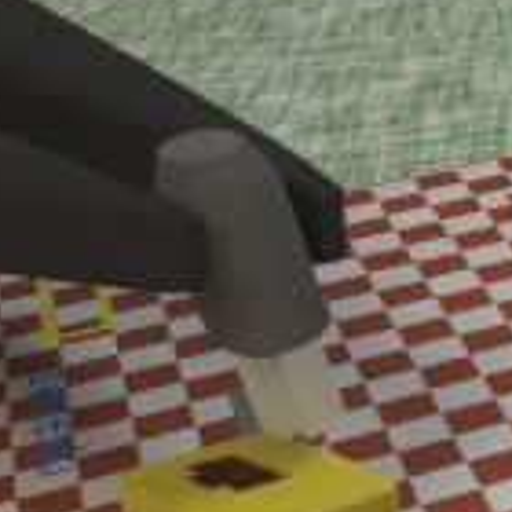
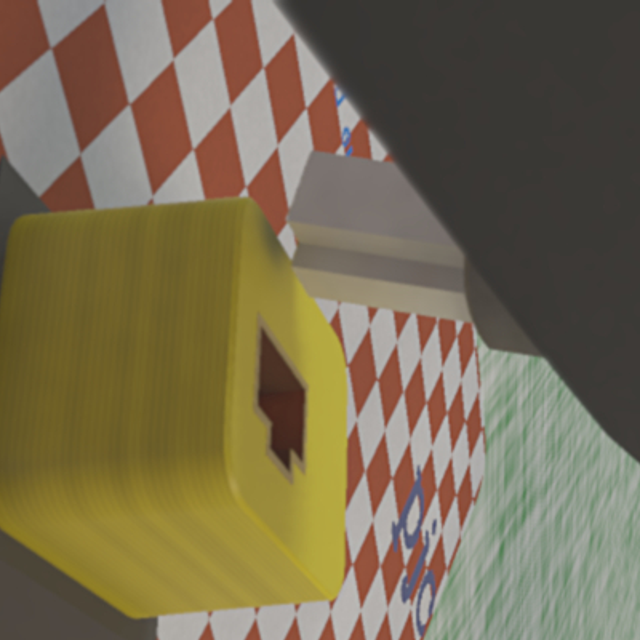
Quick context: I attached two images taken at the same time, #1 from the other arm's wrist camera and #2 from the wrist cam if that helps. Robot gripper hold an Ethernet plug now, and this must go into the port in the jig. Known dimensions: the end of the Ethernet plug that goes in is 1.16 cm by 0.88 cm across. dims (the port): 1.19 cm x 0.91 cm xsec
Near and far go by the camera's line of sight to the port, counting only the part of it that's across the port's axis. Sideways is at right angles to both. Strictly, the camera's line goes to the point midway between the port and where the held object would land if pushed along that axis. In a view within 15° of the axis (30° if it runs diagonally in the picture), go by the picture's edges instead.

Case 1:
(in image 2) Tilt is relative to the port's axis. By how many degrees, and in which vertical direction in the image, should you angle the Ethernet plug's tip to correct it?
14° down

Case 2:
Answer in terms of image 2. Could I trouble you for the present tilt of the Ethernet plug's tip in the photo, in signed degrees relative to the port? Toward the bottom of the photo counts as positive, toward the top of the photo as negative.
-14°

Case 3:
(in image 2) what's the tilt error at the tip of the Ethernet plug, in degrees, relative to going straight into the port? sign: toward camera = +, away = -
-8°

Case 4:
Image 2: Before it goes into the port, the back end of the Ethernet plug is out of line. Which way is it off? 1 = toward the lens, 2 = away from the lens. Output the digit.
1

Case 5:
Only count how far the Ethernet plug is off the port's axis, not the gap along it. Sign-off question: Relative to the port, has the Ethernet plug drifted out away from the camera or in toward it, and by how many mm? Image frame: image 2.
Out away from the camera, 3.9 mm
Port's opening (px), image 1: [235, 472]
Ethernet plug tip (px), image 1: [304, 418]
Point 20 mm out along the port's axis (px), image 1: [221, 336]
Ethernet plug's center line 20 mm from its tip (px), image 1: [259, 299]
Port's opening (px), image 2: [282, 397]
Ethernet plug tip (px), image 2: [317, 223]
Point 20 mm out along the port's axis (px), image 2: [529, 375]
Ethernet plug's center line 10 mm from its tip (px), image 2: [434, 241]
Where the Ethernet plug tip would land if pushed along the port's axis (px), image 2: [275, 227]
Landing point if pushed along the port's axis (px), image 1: [306, 440]
